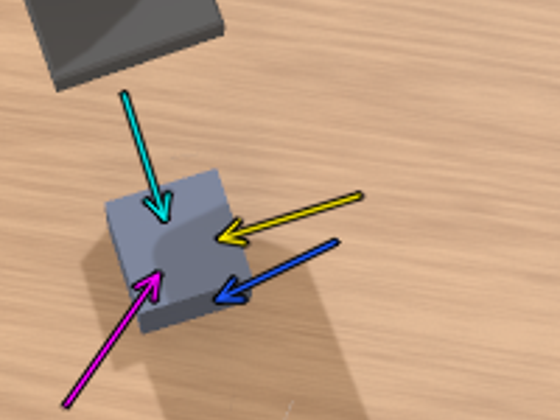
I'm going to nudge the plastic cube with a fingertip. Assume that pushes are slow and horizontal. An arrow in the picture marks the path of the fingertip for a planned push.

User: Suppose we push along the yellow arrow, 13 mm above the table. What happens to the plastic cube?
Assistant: It slides along with almost no turn.
